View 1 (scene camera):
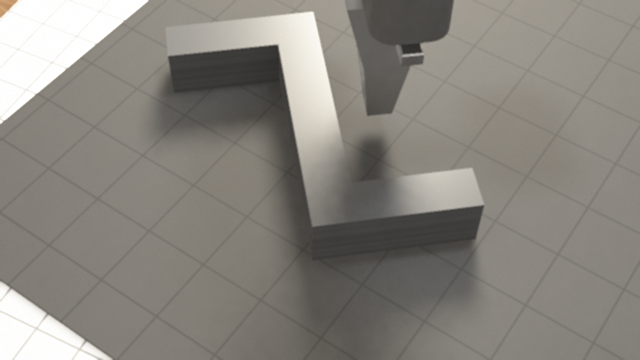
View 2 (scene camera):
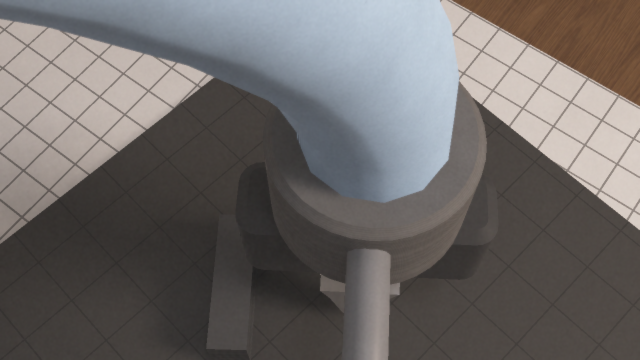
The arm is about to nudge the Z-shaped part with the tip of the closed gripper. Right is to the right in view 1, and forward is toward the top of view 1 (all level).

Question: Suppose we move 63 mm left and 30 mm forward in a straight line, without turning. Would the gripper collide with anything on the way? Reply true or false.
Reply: true
